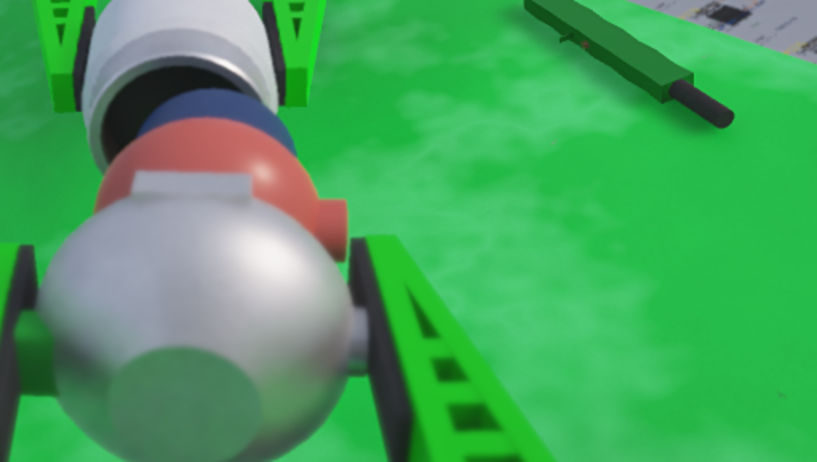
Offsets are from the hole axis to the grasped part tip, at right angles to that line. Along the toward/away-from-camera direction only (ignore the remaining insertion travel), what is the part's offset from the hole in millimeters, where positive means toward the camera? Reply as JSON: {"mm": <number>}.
{"mm": 2.4}
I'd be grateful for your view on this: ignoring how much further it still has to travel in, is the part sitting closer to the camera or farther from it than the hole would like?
closer
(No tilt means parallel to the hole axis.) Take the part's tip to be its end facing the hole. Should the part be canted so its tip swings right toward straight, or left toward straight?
Left
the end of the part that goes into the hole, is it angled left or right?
right
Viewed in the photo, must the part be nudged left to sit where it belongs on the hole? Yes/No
Yes
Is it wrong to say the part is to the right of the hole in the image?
No
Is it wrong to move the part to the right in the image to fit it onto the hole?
Yes
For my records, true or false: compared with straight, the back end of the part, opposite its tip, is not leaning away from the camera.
True
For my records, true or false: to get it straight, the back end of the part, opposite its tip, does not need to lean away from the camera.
False
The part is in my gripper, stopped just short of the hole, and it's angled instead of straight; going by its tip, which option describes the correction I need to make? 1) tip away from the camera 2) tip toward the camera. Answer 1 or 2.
2
